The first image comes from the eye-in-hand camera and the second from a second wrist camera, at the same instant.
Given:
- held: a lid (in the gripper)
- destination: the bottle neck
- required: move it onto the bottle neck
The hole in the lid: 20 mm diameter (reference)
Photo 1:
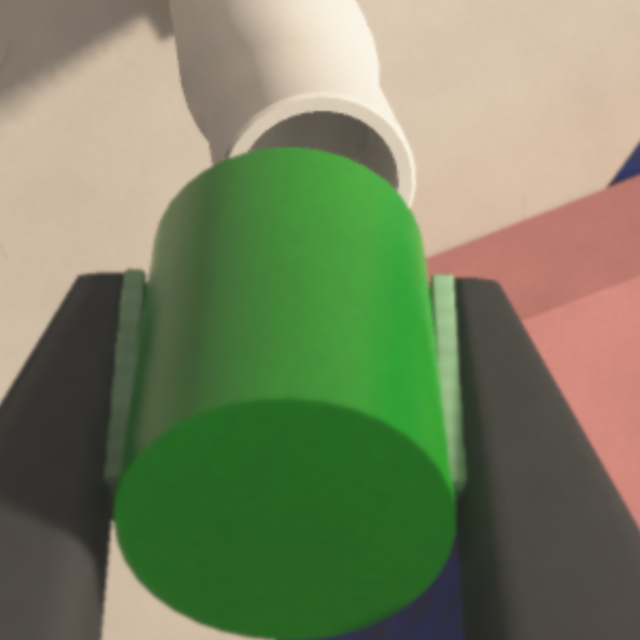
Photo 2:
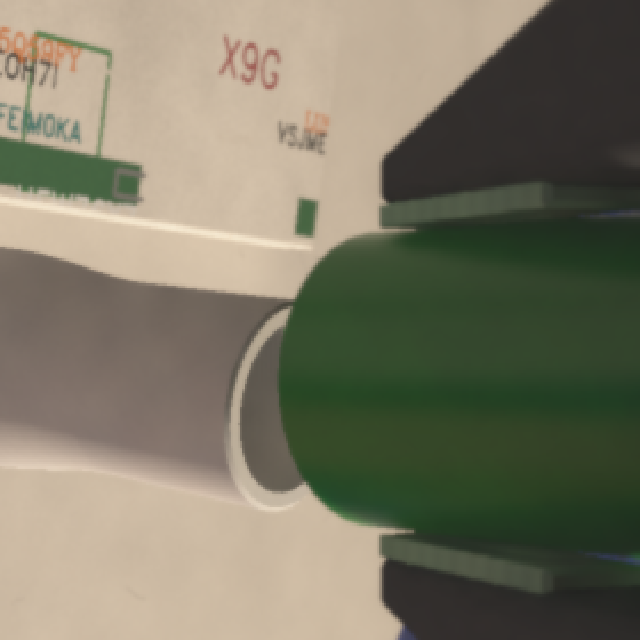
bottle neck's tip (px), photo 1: (317, 188)
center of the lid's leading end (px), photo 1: (288, 262)
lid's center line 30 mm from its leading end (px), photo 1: (284, 517)
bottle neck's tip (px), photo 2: (291, 406)
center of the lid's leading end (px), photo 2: (377, 379)
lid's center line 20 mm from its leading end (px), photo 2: (615, 385)
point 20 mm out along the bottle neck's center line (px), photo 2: (519, 446)
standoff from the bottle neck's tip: 9.3 mm
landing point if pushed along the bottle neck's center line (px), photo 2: (277, 364)
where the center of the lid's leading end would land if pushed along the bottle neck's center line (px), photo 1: (276, 217)
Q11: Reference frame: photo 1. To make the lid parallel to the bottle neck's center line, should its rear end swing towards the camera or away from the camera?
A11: towards
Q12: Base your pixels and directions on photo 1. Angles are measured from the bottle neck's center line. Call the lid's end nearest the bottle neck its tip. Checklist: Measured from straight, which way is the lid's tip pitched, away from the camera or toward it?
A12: The tip is pitched 7° toward the camera.
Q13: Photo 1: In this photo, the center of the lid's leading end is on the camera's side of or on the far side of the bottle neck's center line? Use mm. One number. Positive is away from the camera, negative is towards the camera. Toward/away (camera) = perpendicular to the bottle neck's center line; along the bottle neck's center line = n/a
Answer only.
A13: +1.6
